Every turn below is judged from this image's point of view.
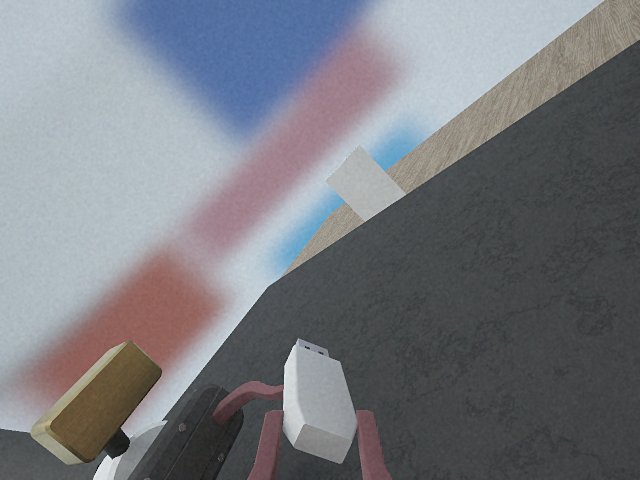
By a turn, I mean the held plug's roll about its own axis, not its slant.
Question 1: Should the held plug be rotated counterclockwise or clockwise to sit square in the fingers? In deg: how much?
23.8 degrees counterclockwise

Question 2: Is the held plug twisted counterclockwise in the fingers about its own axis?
no
